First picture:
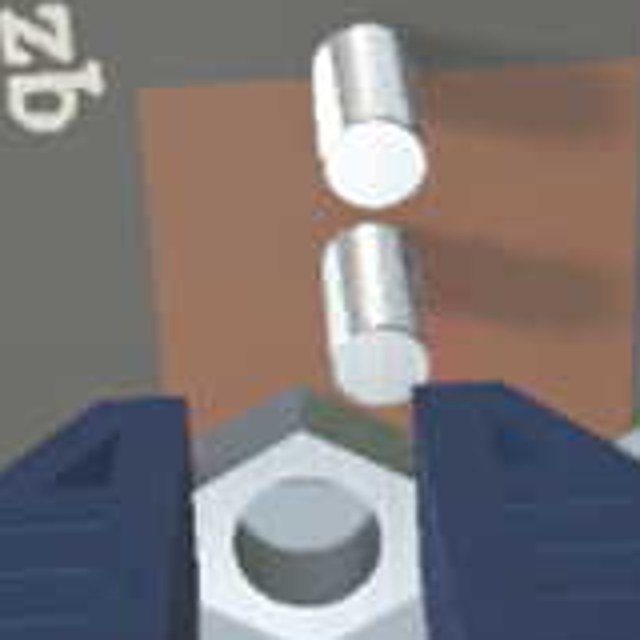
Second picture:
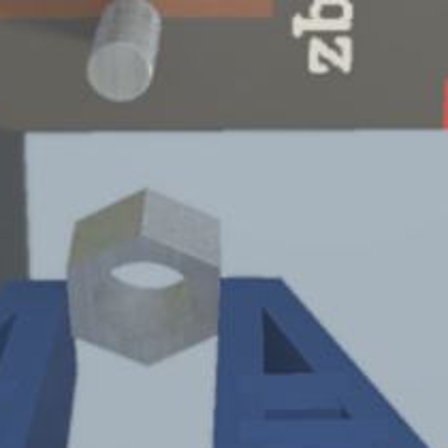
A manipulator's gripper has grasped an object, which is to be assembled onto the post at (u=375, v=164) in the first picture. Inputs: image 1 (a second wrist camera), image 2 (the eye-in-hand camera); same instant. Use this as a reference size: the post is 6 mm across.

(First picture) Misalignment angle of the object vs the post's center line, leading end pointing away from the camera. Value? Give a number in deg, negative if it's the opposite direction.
9
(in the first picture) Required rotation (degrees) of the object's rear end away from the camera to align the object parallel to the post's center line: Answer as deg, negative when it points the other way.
9
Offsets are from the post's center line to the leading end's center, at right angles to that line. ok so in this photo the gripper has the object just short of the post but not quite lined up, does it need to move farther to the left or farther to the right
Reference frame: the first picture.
farther to the right
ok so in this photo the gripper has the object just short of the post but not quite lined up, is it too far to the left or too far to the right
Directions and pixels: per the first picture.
too far to the left
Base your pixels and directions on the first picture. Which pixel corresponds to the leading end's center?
(304, 488)
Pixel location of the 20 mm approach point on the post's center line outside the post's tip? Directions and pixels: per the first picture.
(399, 365)
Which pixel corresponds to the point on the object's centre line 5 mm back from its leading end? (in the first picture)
(307, 542)
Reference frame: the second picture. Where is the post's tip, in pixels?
(118, 72)
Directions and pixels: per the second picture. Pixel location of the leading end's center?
(150, 250)
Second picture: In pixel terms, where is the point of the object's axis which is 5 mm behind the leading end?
(144, 301)
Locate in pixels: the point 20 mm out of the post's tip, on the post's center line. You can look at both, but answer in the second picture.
(92, 177)
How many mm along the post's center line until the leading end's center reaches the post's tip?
30.0 mm
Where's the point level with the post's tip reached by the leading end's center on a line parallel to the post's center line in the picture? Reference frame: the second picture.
(175, 75)
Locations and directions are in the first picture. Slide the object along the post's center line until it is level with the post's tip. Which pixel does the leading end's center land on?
(286, 164)
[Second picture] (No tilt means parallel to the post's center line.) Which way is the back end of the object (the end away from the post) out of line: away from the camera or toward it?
Away from the camera
